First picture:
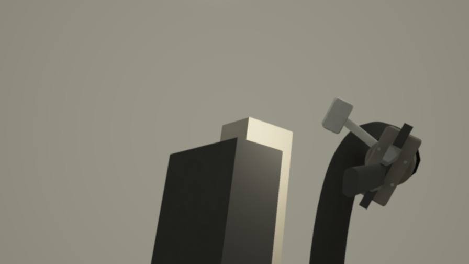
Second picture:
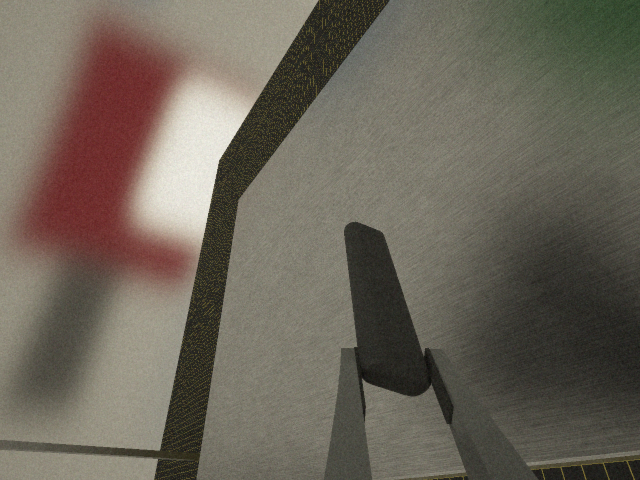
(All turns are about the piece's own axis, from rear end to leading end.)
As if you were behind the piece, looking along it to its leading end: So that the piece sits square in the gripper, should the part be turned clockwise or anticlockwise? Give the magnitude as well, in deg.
anticlockwise, 23°

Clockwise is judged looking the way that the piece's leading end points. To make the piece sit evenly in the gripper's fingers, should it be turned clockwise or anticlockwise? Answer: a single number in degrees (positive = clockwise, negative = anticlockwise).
-23
